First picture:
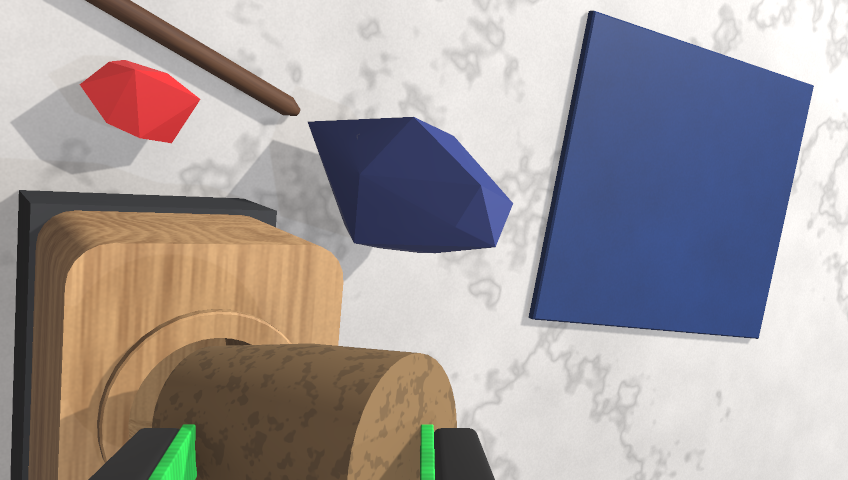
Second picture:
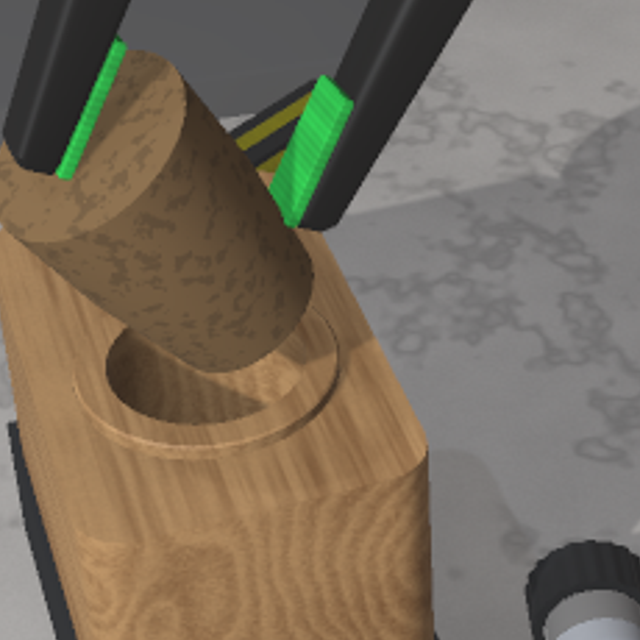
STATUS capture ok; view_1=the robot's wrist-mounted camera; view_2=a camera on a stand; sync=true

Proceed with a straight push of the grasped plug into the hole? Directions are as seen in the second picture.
Not yet. Tilt the grasped plug's back end 28.0° right and 12.1° farther from the camera, pivoting on its leading end. Move the grasped plug 6 mm left and 4 mm farther from the camera. Then slide it straight in.
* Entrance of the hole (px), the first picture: [212, 416]
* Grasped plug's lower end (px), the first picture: [205, 416]
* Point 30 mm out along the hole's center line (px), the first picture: [264, 476]
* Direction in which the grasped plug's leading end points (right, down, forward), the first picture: [-0.87, -0.06, 0.49]
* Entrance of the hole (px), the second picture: [206, 358]
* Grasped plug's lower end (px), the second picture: [242, 301]
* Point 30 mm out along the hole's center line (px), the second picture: [189, 203]
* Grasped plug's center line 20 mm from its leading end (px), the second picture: [171, 230]
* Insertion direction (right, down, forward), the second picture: [0.05, 0.81, 0.58]
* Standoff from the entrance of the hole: 14 mm
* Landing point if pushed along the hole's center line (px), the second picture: [248, 371]
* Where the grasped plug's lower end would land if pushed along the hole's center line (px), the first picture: [185, 392]
